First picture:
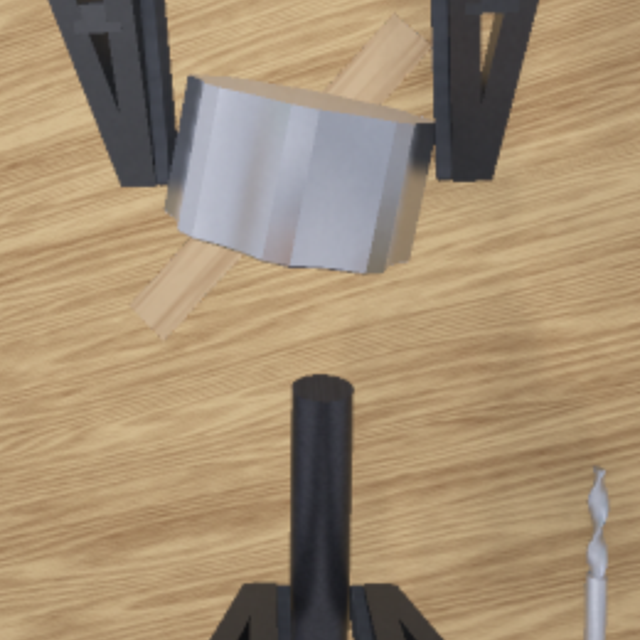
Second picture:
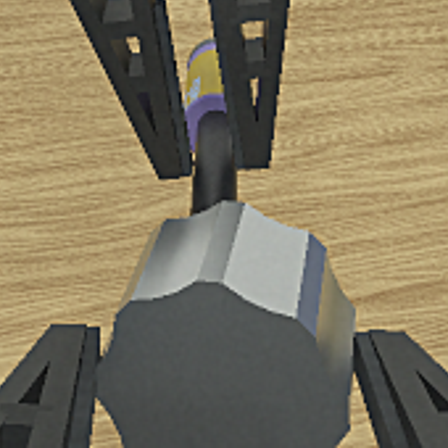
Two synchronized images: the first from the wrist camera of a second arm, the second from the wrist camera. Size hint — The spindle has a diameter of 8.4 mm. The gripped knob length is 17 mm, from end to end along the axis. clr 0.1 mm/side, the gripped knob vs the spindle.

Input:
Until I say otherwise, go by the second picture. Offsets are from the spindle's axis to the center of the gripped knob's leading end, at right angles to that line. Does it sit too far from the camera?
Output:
No.
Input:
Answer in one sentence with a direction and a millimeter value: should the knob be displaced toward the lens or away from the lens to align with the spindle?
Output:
It should be displaced 7.5 mm away from the lens.
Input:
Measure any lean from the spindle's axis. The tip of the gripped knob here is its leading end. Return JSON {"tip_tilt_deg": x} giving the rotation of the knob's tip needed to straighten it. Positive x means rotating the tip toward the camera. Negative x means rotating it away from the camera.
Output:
{"tip_tilt_deg": -4}
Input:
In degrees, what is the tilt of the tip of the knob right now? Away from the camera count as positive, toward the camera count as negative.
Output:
-4°
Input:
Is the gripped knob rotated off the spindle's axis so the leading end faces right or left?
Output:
right
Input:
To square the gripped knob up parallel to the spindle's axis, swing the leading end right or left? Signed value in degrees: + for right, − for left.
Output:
-10
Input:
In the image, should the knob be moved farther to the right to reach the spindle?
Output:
No
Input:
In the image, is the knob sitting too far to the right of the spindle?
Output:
Yes
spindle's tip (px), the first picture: (322, 387)
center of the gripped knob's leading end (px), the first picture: (285, 234)
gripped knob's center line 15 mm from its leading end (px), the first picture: (308, 115)
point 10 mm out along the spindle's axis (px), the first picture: (323, 316)
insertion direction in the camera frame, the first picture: [-0.01, 0.99, 0.14]
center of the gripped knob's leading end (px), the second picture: (240, 305)
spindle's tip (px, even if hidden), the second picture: (212, 261)
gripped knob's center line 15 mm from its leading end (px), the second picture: (220, 387)
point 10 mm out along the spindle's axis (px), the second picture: (211, 299)
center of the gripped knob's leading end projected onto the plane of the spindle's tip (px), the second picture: (238, 217)
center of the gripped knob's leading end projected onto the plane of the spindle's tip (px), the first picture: (284, 410)
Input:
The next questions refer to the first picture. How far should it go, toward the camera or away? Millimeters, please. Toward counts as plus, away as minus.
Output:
-7.0 mm
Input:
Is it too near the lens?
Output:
Yes
